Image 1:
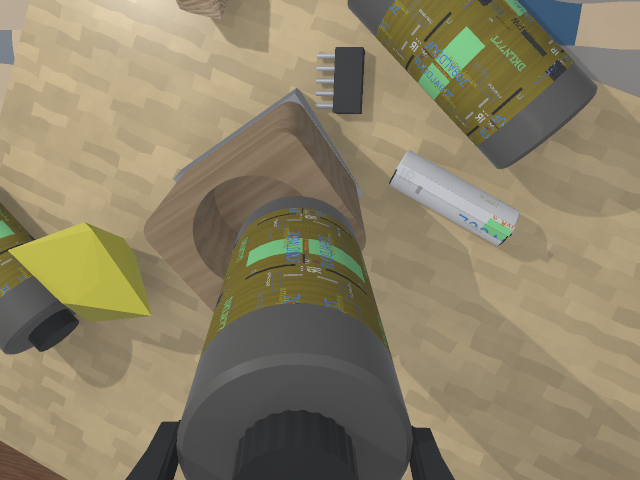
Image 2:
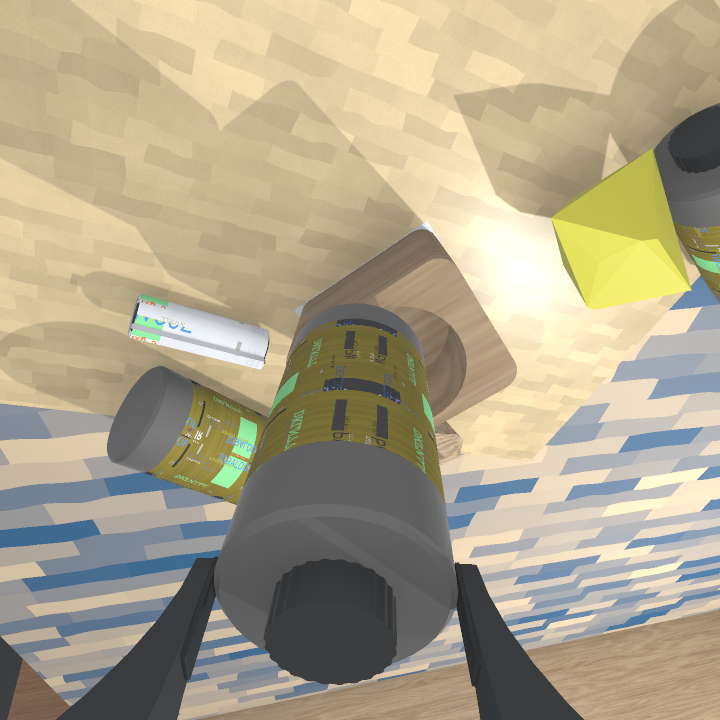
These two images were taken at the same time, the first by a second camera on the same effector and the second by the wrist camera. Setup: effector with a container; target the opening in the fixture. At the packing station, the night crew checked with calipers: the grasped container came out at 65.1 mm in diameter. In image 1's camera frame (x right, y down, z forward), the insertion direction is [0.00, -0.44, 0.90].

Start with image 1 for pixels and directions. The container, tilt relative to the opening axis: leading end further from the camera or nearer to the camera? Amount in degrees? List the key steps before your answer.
Leading end at [297, 253]
50 mm back along its center line: [296, 302]
If it were straight, that would be at [292, 308]
The difference has a component of 6.8 px nearer to the camera
At about 1.94 px/mm, that's 6.8 / 1.94 = 3.5 mm
Its tail end leans asin(3.5 / 50) = 4° that way, so its leading end points further from the camera
=> further, 4°
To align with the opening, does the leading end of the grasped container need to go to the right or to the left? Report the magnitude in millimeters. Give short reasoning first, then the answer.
Leading end at [297, 253], opening at [256, 235]
Gap along the axis ≈ 7.3 mm
Pushed straight in, it lands at [297, 247]
Its miss has a component of 42.6 px to the right
Scale that way ≈ 1.87 px/mm
Offset = 42.6 / 1.87 = 22.8 mm
=> left, 22.8 mm
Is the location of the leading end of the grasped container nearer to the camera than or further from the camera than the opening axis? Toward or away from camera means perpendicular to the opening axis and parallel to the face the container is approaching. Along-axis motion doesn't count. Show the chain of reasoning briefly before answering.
Image 1: leading end at [297, 253], opening at [256, 235]
Image 2: leading end at [357, 363], opening at [400, 369]
Let g be the gap along the axis, d the offset away from image 1's camera, and s the offset to the right in image 1
s ≈ 22.7 mm
In image 1 it looks 3.7 mm out along the axis: 0.46 g + 0.89 d - 0.09 s = 3.7
In image 2 it looks -6.4 mm out along the axis: 0.44 g - 0.84 d - 0.33 s = -6.4
Solving: g = 7.4 mm, d = 2.6 mm
=> further
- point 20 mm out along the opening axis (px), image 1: [251, 253]
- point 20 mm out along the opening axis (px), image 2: [403, 387]
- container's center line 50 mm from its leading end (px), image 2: [351, 421]
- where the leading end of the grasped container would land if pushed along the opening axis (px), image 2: [357, 357]
